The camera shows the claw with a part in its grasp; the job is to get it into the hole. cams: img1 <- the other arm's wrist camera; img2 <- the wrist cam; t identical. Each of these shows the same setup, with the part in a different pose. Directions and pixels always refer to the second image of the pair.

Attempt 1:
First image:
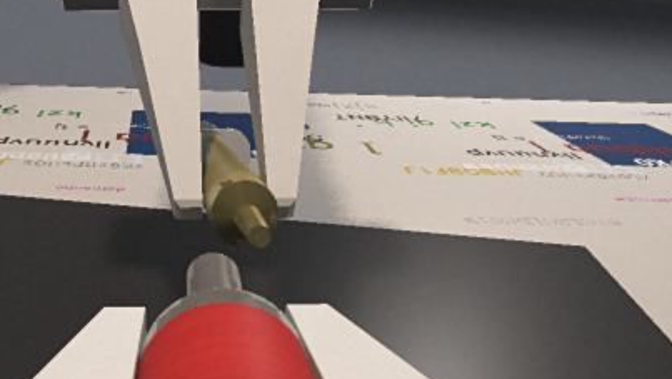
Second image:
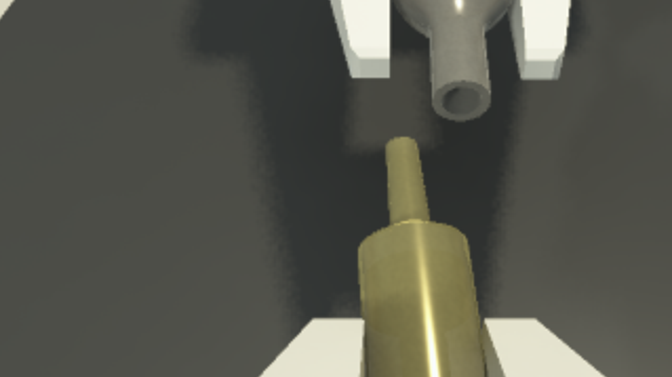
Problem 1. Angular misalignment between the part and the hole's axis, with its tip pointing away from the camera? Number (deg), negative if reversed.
-5
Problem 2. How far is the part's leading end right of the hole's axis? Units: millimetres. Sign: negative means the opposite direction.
-9.4
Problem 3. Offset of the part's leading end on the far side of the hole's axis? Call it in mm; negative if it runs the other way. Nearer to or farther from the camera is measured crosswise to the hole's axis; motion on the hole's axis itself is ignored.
-3.5

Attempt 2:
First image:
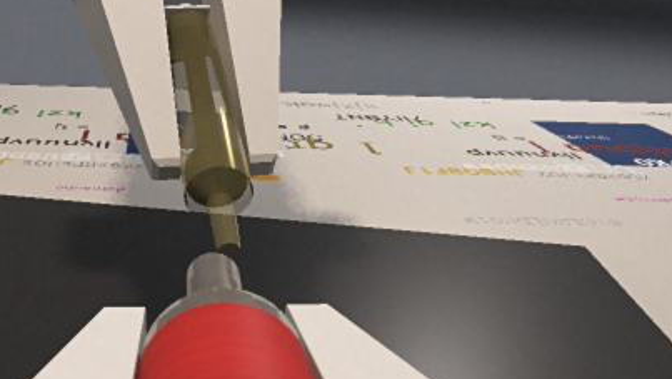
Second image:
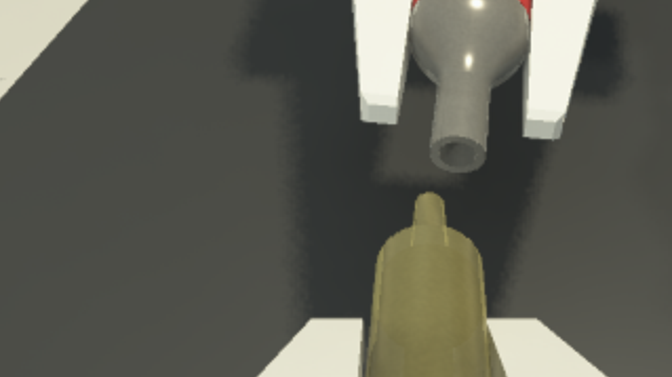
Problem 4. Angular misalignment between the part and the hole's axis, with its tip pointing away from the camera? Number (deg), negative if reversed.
21
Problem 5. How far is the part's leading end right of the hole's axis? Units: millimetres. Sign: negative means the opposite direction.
-3.6
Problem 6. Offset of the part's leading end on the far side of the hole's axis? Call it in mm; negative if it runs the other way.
-0.1
